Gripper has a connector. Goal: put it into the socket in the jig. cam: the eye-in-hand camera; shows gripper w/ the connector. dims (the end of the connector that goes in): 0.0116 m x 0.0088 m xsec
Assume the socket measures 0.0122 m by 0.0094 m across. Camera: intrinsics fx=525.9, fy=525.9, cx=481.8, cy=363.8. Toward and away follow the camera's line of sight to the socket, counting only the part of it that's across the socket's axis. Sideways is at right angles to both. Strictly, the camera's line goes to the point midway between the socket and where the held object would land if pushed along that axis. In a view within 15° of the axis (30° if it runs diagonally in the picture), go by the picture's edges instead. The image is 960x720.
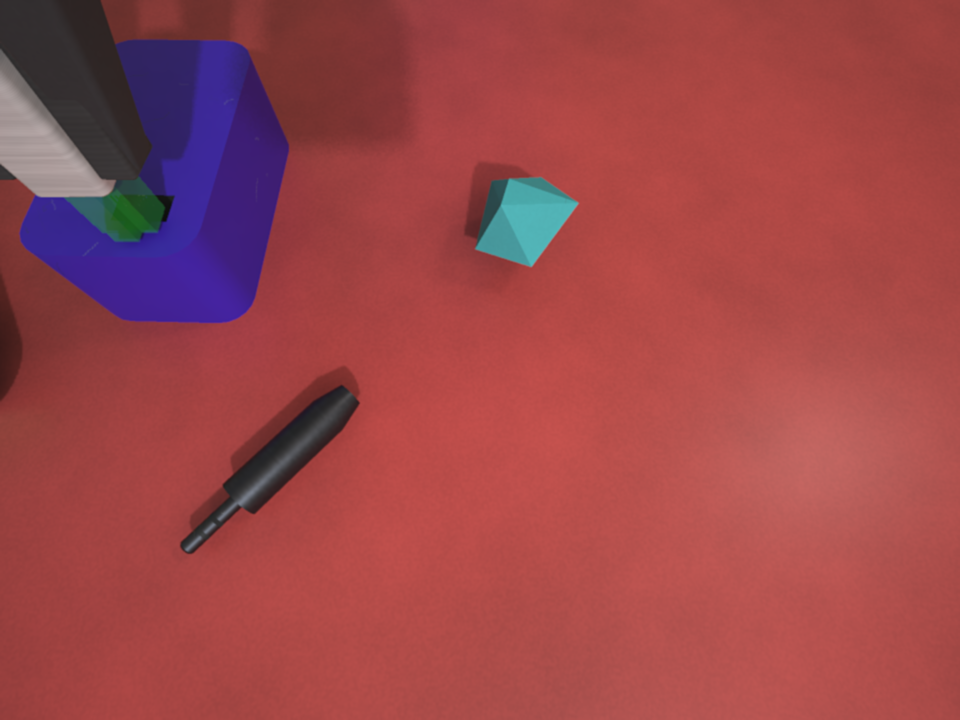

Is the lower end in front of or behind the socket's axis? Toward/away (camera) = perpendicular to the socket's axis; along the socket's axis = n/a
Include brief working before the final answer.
Lower end at (134, 220), socket at (143, 207)
Gap along the axis ≈ 1.2 mm
Pushed straight in, it lands at (138, 224)
Its miss has a component of 11.3 px toward the viewer
Scale that way ≈ 3.57 px/mm
Offset = 11.3 / 3.57 = 3.2 mm
So: in front

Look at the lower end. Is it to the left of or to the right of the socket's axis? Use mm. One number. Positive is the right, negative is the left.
-3.1
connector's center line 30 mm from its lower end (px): (18, 100)
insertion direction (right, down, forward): [0.00, 0.40, 0.92]
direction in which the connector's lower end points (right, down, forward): [0.01, 0.39, 0.92]
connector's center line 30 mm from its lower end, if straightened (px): (20, 99)
